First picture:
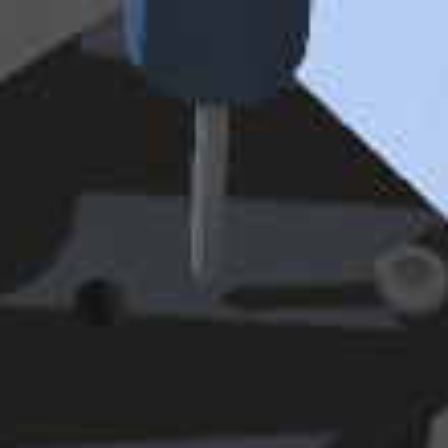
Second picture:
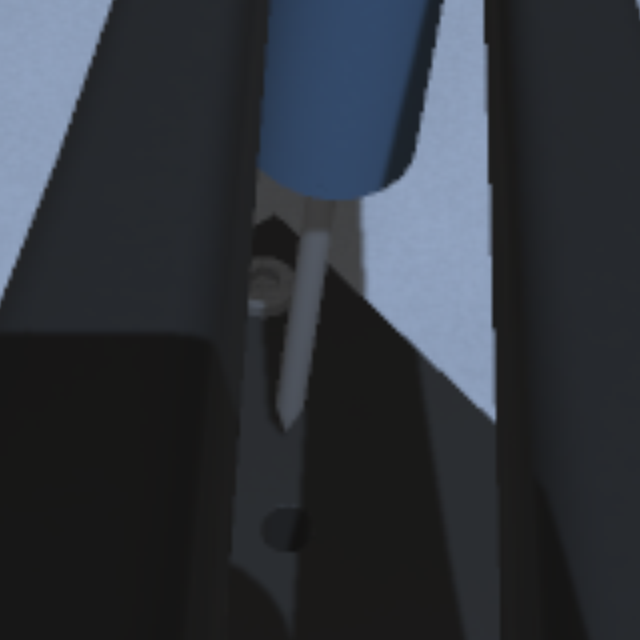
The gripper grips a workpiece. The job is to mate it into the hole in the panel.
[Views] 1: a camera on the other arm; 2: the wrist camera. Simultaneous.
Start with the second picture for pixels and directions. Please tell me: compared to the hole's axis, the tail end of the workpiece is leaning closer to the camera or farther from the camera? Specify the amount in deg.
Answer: farther, 1 degree

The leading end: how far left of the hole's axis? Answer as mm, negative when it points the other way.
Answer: 0

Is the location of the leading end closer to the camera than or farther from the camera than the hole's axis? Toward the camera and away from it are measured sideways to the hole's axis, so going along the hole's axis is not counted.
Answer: farther

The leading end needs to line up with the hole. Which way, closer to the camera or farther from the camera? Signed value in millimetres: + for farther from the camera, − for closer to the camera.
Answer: -7
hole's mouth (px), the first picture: (101, 301)
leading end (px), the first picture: (204, 286)
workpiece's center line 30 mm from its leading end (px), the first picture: (216, 27)
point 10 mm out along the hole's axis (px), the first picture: (100, 214)
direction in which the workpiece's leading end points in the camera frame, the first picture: [0.09, 0.67, 0.74]
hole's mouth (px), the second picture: (287, 528)
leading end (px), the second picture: (286, 429)
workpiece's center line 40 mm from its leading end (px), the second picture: (349, 14)
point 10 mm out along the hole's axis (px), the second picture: (291, 439)
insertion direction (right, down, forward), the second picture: [-0.07, 0.77, 0.64]
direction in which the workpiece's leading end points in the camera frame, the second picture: [-0.13, 0.77, 0.63]
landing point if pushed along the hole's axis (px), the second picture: (285, 444)
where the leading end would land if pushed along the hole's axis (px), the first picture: (204, 301)

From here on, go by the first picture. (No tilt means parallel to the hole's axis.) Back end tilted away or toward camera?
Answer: toward

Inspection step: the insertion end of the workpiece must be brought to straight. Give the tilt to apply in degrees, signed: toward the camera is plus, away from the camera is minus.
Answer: 4°
